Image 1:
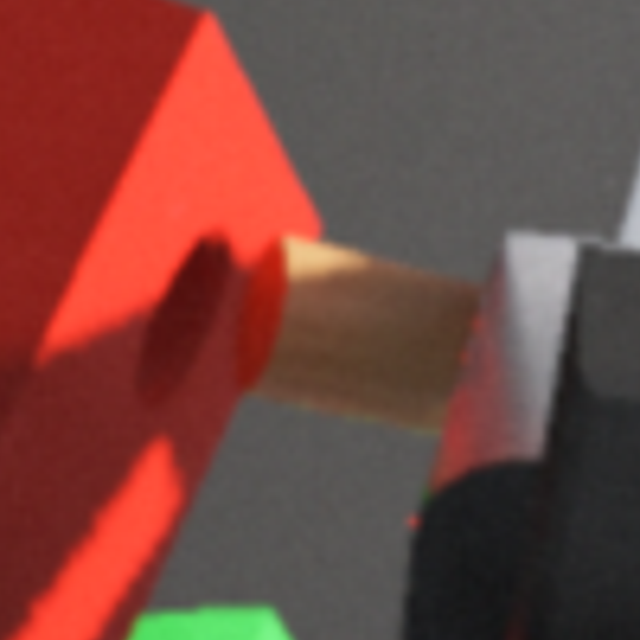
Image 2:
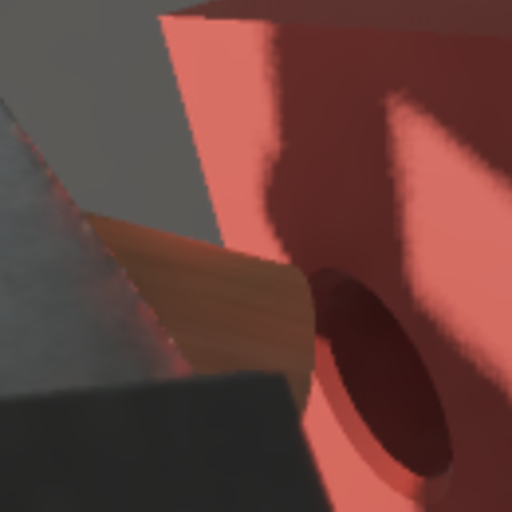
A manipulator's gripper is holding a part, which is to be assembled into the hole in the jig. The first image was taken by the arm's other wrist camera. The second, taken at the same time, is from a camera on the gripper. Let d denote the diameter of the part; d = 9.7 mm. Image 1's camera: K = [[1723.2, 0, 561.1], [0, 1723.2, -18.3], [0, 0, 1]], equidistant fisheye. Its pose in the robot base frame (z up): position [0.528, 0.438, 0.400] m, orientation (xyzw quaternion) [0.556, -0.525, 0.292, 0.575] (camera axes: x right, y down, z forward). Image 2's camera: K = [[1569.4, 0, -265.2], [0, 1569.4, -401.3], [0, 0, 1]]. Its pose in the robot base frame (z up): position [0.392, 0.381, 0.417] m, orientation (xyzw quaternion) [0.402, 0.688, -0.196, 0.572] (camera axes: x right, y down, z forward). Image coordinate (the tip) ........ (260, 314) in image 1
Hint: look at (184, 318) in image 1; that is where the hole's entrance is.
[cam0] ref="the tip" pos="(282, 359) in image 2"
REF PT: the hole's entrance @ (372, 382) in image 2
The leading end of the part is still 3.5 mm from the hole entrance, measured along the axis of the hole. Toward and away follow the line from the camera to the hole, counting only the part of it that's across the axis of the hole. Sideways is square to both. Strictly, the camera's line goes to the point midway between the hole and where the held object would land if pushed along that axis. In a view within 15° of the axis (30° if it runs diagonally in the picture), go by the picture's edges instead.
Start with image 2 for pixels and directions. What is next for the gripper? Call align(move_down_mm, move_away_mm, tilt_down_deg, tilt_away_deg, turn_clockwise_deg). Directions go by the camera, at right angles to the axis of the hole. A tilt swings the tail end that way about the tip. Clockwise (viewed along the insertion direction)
align(2.5, -1.4, 31, -3, 0)
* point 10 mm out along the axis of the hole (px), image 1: (339, 385)
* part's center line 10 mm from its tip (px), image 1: (415, 350)
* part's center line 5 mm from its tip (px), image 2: (190, 334)
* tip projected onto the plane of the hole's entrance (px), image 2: (336, 338)
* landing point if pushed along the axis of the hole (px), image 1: (207, 291)

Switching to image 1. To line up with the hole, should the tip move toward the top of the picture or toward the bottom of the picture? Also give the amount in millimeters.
down, 2.0 mm

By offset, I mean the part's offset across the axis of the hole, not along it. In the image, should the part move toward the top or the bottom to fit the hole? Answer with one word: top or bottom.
bottom

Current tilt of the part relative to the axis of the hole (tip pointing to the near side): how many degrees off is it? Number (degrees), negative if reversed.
30

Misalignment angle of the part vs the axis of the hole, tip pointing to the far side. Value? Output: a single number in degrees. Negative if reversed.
-30
